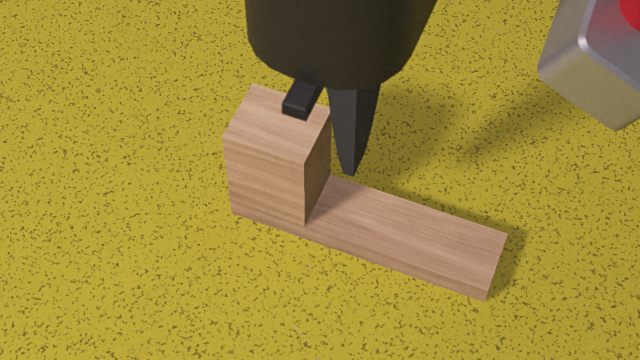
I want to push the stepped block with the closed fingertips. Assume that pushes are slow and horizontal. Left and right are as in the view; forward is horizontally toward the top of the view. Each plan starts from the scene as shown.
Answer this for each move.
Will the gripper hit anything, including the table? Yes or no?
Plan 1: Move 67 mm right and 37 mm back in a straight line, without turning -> No
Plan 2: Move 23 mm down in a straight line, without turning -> No
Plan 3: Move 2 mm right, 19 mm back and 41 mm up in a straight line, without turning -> No
